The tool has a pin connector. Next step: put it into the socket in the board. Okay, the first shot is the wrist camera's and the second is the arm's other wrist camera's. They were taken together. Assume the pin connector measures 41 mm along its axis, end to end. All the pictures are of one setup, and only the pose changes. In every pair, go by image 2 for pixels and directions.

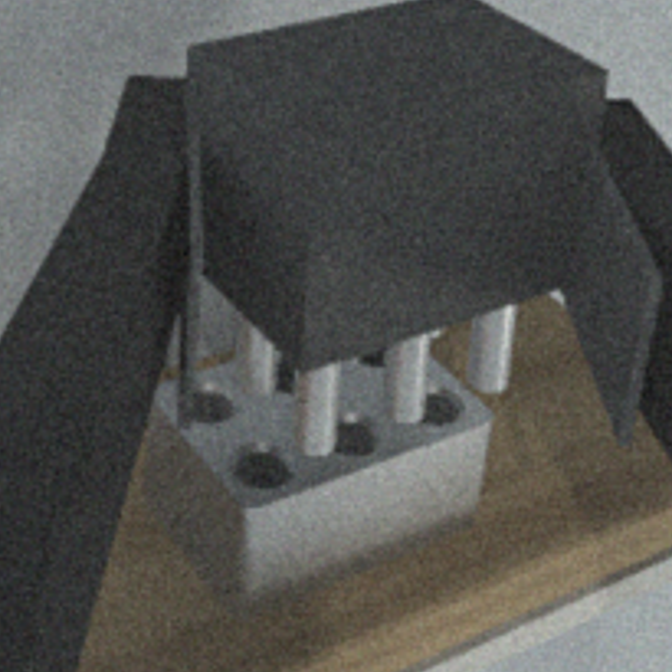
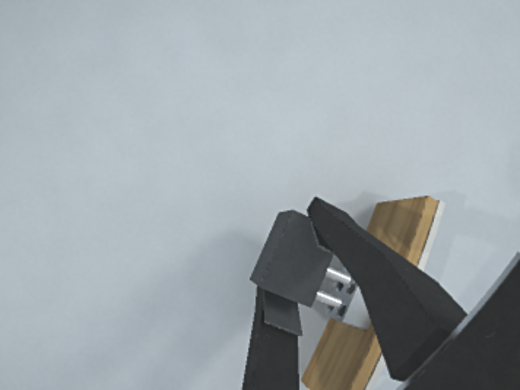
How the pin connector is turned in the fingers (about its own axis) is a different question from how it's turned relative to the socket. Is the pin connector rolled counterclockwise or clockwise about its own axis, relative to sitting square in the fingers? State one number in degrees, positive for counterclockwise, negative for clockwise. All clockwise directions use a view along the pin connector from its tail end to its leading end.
29

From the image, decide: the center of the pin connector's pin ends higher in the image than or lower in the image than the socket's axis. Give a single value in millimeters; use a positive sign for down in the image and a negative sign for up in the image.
-3.2

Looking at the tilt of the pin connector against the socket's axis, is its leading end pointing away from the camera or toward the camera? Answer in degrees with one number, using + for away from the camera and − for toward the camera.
-2

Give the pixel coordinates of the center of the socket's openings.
(345, 286)

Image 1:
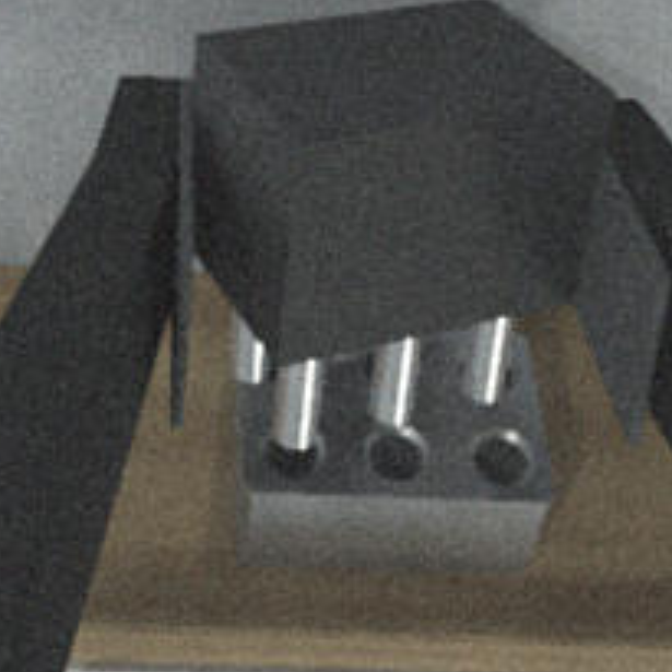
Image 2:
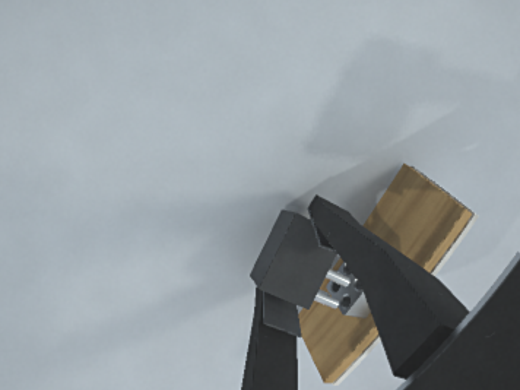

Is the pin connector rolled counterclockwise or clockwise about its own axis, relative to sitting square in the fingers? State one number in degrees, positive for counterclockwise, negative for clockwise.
22

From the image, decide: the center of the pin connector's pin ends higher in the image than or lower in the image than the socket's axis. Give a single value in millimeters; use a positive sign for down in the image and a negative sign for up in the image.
3.1

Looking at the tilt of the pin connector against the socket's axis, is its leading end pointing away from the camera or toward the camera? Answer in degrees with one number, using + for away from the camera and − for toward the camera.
-15

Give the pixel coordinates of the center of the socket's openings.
(353, 276)

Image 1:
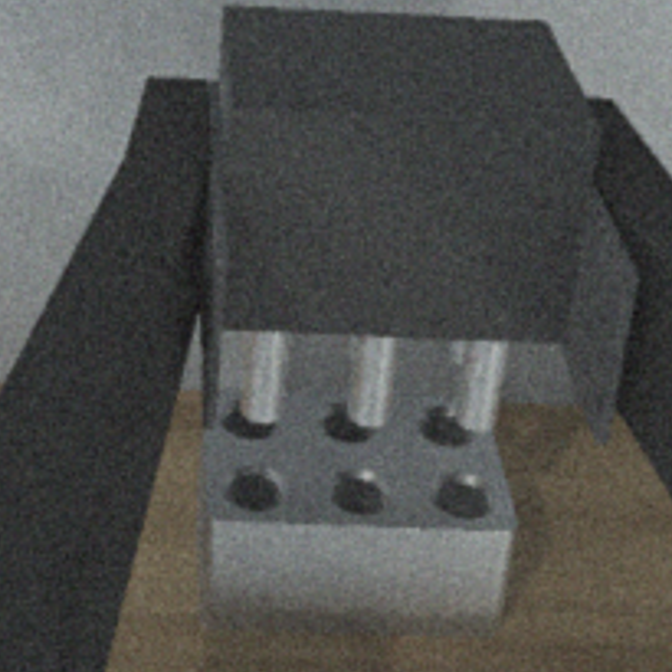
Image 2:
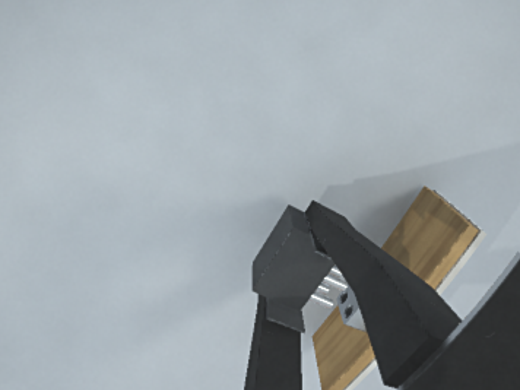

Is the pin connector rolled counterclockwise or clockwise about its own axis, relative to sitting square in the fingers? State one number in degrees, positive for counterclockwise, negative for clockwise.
0

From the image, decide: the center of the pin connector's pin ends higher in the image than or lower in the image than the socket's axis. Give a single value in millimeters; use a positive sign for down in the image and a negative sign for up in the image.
0.0

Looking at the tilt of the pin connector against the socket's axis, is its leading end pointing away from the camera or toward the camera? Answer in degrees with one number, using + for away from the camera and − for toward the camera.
0

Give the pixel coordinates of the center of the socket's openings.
(359, 287)

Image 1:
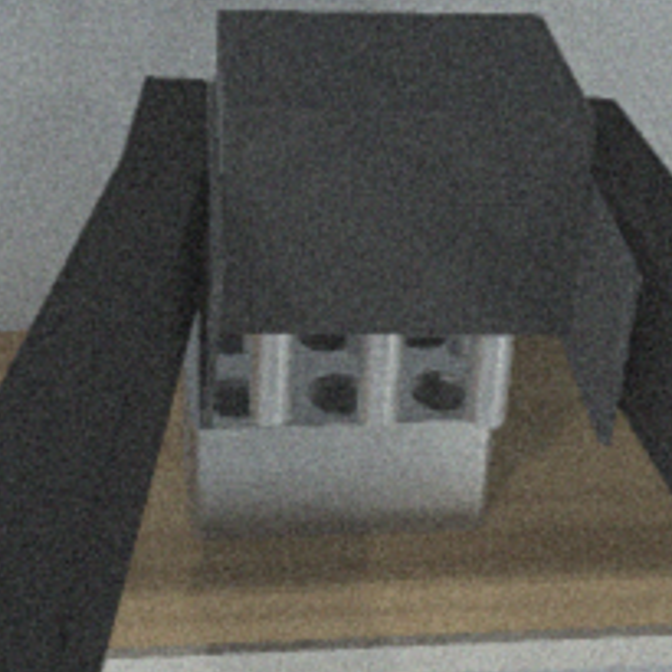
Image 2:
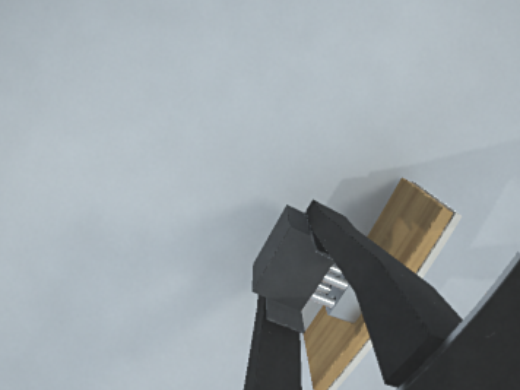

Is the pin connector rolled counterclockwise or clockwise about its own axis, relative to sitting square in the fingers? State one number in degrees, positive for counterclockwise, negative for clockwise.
0

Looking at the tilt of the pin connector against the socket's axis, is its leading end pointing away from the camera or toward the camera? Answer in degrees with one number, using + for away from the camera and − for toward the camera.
0

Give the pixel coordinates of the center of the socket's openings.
(341, 278)

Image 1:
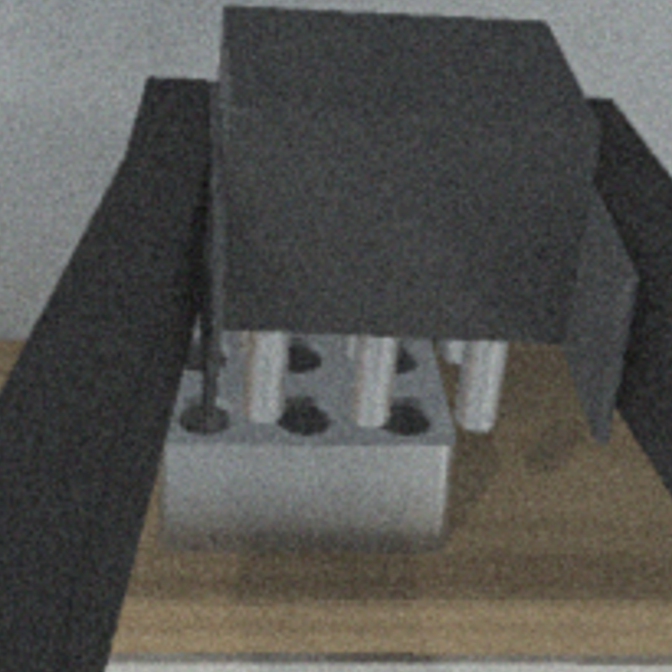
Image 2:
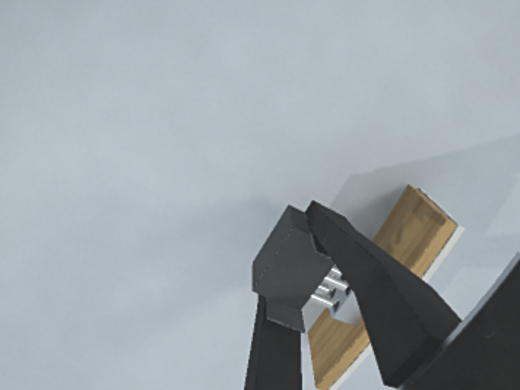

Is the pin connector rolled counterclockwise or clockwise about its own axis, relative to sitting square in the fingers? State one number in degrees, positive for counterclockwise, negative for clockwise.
0

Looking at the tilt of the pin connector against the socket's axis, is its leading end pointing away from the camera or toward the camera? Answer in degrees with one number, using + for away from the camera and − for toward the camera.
2

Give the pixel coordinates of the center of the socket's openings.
(345, 282)

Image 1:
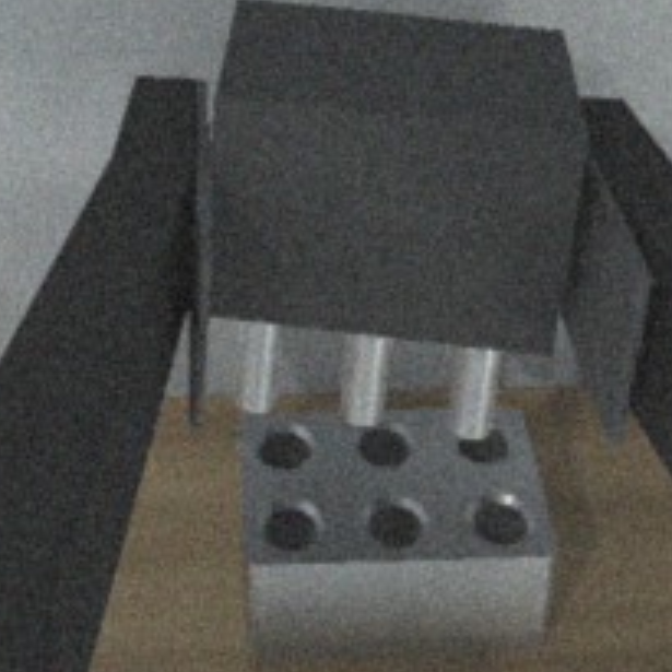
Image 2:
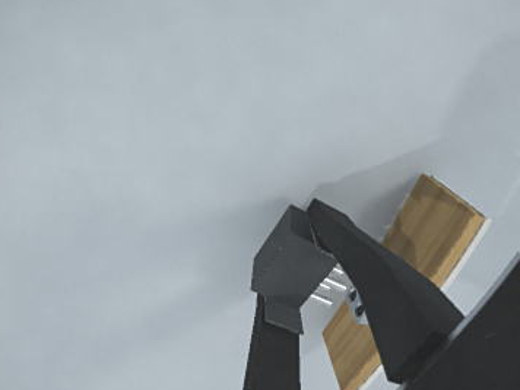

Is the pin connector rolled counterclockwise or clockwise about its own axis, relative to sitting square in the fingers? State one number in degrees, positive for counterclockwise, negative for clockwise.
-7

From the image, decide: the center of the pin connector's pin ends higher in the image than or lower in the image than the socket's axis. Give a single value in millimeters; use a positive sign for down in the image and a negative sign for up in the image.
1.3

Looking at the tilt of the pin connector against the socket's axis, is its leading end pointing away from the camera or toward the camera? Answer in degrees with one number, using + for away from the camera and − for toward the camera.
-3

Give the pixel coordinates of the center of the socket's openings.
(367, 284)
